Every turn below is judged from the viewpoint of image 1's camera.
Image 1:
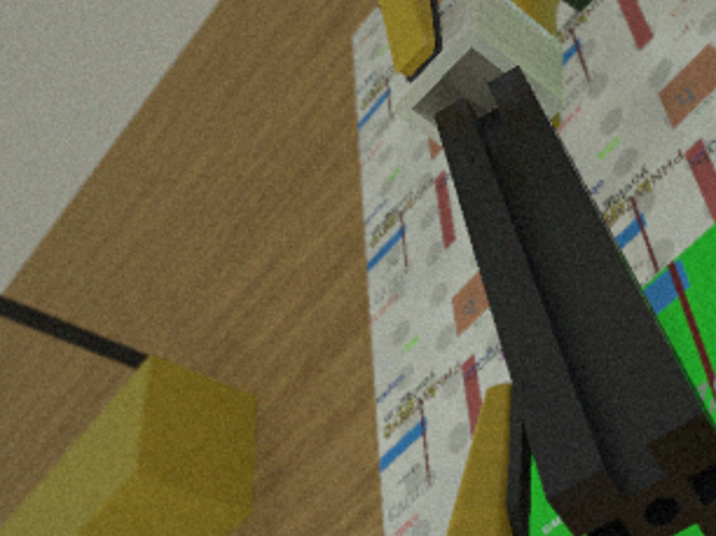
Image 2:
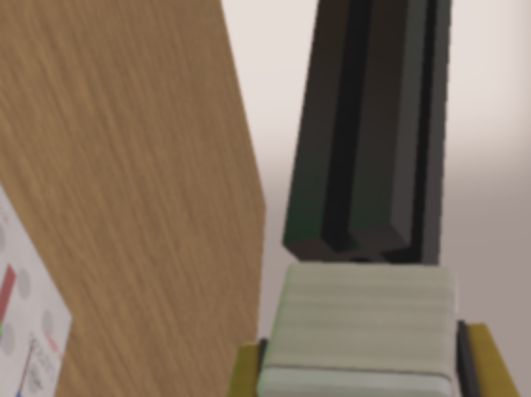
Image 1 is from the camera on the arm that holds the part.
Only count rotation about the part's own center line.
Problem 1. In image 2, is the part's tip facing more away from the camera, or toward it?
toward
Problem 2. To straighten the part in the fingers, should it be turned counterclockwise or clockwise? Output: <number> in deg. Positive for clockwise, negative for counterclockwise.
23
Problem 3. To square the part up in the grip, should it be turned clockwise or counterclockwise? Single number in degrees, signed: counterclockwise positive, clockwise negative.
-23
